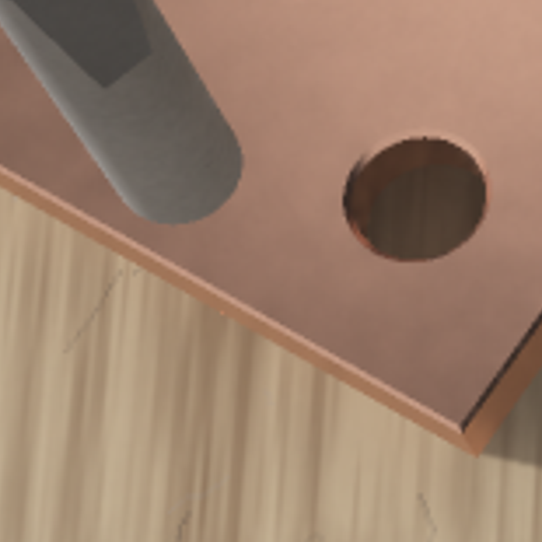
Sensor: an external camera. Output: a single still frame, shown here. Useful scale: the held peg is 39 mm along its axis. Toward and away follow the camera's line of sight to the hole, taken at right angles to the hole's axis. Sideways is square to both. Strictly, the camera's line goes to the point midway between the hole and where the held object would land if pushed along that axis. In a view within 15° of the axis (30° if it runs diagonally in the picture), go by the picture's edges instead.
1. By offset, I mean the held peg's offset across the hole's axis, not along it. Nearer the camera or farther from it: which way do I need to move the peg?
Farther from it.

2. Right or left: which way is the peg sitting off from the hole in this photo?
left

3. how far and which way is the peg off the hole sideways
14.5 mm left

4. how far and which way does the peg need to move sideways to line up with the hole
14.5 mm right
